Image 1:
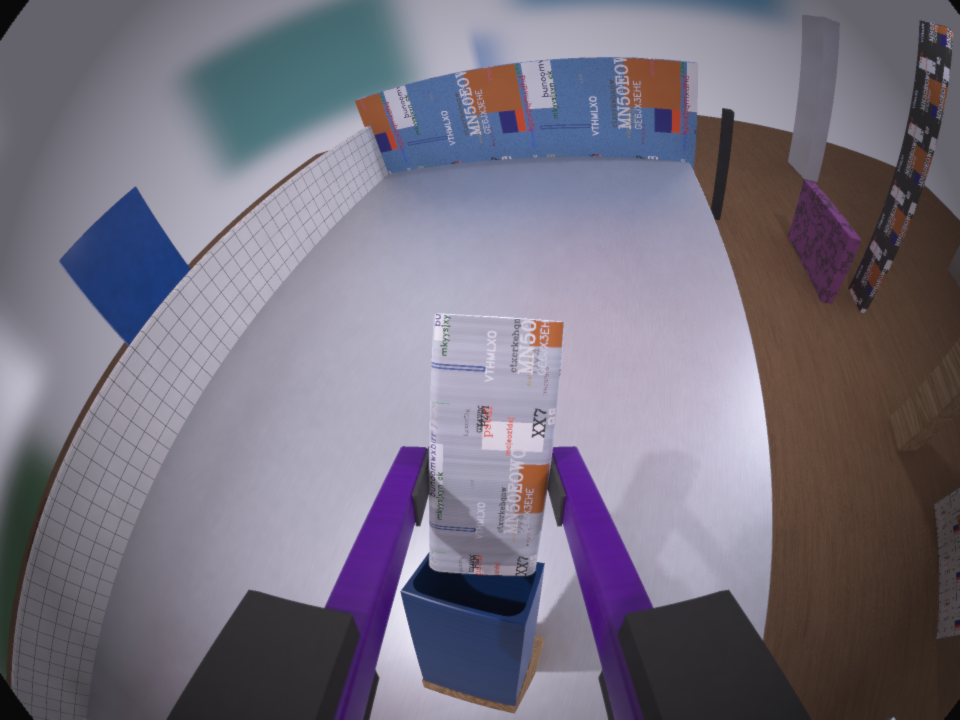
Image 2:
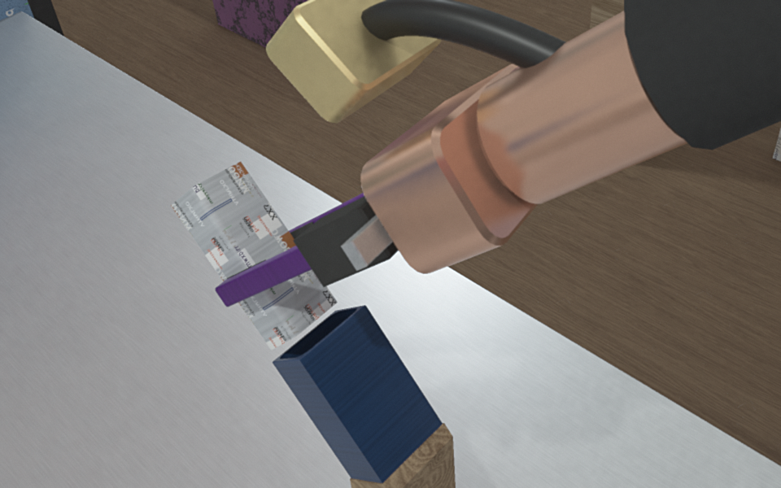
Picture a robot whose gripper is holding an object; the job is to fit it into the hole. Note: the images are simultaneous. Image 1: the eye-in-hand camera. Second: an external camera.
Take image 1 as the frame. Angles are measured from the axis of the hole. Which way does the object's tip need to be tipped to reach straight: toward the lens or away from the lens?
Away from the lens, by 5°.
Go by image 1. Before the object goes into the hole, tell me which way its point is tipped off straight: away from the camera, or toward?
Toward
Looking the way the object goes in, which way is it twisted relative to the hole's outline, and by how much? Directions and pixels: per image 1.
Counterclockwise, 18°
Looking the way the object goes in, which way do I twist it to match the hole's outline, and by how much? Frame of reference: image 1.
Clockwise, 18°
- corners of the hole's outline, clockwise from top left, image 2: (276, 359), (334, 311), (361, 307), (300, 357)
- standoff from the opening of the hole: 5 mm
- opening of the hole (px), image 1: (475, 578)
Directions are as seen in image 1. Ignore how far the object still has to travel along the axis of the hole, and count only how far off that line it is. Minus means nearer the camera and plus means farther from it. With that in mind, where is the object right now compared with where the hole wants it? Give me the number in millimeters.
+8 mm
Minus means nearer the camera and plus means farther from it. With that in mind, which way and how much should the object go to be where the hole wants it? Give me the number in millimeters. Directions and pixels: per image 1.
-8 mm
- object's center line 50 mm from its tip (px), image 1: (491, 423)
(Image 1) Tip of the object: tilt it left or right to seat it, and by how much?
Right by 4°
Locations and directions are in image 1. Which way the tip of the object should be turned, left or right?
It should be turned to the right.
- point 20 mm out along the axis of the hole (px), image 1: (474, 537)
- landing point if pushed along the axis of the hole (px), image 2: (310, 334)
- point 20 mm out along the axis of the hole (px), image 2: (295, 298)
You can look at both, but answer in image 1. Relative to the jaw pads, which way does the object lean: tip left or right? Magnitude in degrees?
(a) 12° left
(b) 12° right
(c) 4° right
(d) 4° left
d
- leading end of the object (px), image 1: (482, 553)
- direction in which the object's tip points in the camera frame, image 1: [-0.06, 0.99, 0.12]
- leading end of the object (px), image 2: (304, 325)
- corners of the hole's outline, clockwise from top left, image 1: (439, 543), (539, 564), (521, 619), (406, 588)
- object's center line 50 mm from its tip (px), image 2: (245, 239)
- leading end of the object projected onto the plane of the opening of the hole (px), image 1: (482, 563)
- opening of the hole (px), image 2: (318, 333)
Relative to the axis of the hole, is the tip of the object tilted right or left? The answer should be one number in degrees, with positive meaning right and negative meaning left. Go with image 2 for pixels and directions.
1
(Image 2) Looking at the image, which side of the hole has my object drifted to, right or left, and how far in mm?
Left, 3 mm
